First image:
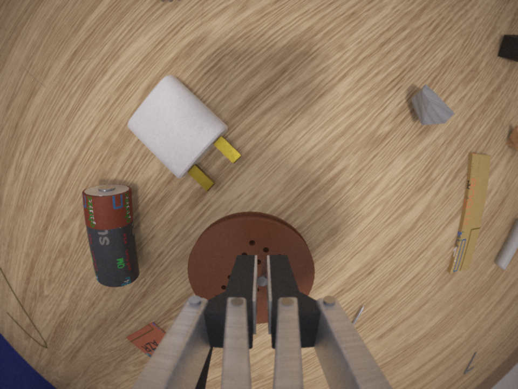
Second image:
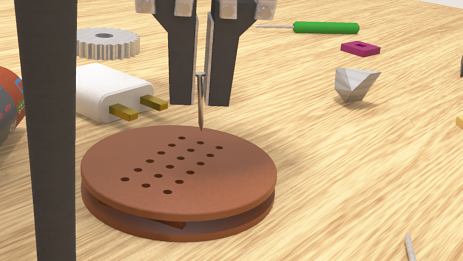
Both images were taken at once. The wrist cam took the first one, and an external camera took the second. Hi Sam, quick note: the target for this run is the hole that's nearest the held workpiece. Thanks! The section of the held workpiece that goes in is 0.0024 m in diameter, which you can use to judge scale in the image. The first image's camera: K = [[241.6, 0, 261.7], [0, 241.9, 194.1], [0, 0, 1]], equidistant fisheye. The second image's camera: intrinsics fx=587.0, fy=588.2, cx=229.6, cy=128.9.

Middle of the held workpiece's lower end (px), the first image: (265,258)
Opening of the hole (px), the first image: (266,250)
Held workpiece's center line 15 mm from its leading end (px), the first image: (264,270)
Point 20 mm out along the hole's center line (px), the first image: (266,267)
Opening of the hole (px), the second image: (200,142)
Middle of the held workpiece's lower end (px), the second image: (201,131)
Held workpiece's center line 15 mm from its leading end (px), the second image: (200,98)
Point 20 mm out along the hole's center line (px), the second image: (203,101)
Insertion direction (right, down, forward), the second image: [-0.08, 0.92, 0.39]
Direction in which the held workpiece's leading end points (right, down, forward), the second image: [0.01, 0.95, 0.32]
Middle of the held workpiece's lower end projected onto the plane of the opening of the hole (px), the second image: (200,144)
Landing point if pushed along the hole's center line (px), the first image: (265,253)

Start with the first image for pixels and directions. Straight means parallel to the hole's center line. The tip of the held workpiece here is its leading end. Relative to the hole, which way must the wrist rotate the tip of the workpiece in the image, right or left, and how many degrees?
Left, 4.5 degrees

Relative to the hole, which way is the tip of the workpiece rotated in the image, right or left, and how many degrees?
Right, 4.5 degrees

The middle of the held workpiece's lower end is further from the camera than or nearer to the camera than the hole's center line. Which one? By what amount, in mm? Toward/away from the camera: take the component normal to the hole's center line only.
Further, 2 mm

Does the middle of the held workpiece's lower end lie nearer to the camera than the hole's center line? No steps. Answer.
No

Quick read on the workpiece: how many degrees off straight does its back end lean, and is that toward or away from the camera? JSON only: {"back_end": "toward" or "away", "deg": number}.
{"back_end": "toward", "deg": 4.9}

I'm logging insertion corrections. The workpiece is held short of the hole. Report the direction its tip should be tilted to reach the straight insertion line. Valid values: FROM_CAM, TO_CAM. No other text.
TO_CAM

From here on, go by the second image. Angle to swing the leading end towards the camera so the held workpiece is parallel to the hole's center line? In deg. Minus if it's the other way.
-4.3

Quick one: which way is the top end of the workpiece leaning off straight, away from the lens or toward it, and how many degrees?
Away from the lens, 4.3°
